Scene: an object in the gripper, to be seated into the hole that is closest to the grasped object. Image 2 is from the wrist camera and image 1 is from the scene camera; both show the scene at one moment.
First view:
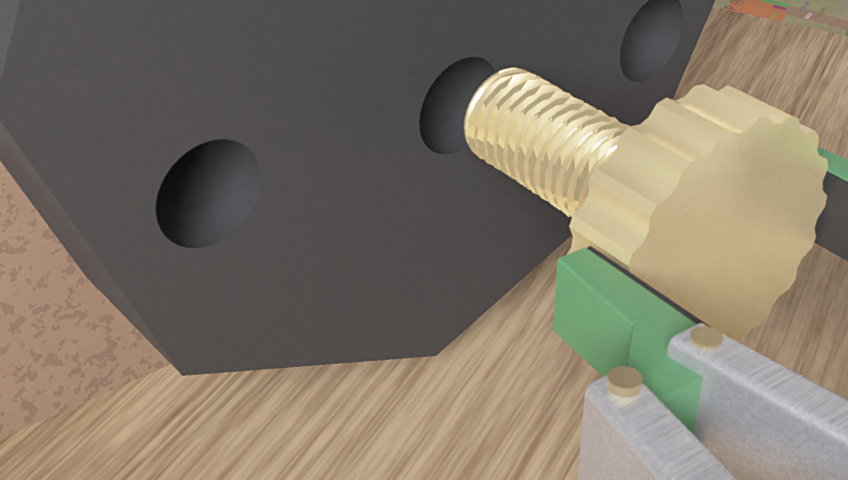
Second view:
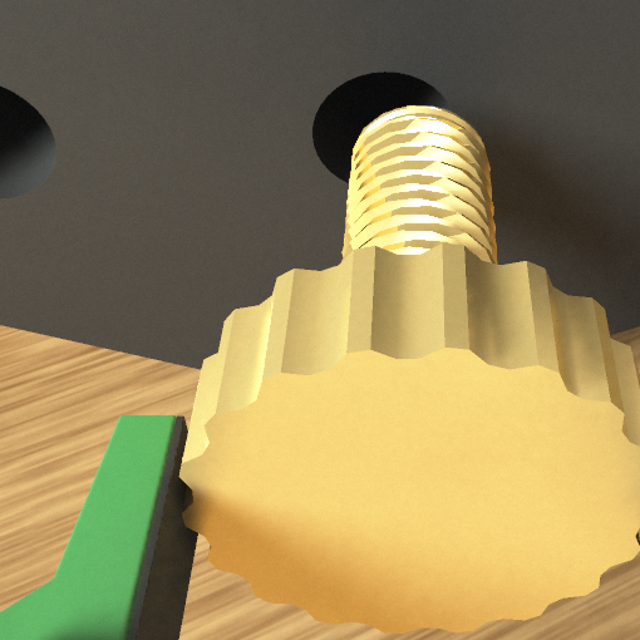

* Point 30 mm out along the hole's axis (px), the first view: (565, 168)
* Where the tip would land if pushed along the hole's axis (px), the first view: (477, 98)
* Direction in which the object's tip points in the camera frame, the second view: [0.00, -0.70, 0.71]
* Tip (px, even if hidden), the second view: (419, 161)
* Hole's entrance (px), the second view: (384, 134)
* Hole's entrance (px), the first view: (459, 106)
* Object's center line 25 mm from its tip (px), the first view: (584, 163)
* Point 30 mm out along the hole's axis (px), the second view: (397, 274)
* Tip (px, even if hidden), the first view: (501, 112)
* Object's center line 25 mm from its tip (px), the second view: (419, 277)
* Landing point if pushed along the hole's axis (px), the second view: (416, 131)
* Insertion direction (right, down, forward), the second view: [-0.08, -0.73, 0.68]
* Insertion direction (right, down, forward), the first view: [-0.64, -0.45, 0.62]
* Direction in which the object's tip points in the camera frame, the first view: [-0.57, -0.45, 0.69]

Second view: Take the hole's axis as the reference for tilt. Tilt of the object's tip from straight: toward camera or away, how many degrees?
Away, 3°

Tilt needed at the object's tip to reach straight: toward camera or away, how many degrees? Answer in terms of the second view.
Toward, 3°
